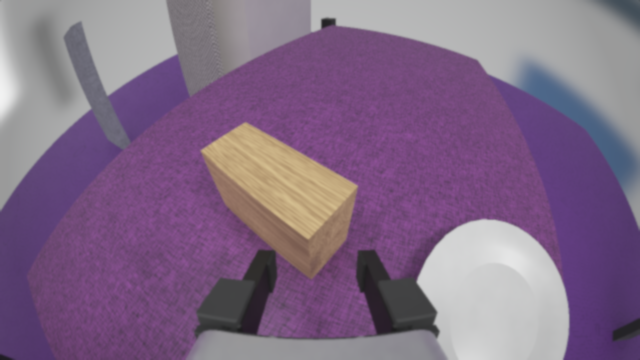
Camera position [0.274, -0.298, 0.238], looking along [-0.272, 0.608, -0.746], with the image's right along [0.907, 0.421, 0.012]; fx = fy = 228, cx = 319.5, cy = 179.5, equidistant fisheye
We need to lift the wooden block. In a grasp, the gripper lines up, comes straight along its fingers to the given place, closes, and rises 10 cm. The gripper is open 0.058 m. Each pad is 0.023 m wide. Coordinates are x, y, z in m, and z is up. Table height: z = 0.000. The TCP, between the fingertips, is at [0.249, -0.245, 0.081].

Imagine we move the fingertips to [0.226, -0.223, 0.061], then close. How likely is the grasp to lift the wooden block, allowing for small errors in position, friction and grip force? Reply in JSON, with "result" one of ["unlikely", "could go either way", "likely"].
{"result": "unlikely"}

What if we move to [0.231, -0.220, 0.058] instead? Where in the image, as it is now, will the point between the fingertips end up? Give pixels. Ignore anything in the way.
[310, 240]

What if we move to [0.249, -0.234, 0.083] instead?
[323, 250]

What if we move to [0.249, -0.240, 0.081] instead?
[319, 258]

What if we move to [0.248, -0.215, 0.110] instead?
[334, 210]
